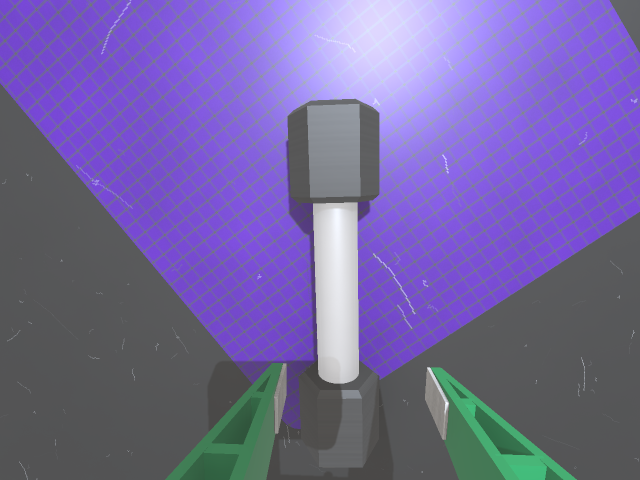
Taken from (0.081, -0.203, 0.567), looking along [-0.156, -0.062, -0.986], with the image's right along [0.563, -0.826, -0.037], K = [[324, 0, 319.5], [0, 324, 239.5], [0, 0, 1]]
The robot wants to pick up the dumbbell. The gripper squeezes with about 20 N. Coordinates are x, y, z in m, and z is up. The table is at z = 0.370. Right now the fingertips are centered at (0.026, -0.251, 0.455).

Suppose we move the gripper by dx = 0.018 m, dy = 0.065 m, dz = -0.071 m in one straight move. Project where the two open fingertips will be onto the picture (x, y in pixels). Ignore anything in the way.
(225, 222) and (316, 223)

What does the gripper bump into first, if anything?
The dumbbell
